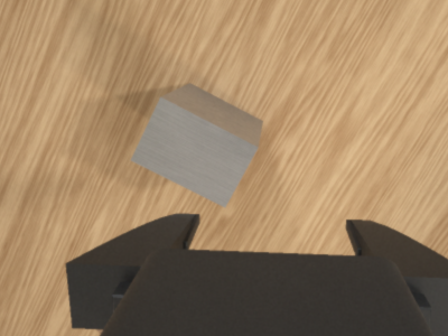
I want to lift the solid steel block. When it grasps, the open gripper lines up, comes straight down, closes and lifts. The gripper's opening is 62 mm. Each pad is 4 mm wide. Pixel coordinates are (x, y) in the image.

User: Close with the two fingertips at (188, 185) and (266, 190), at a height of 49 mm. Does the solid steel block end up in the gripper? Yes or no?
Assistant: No
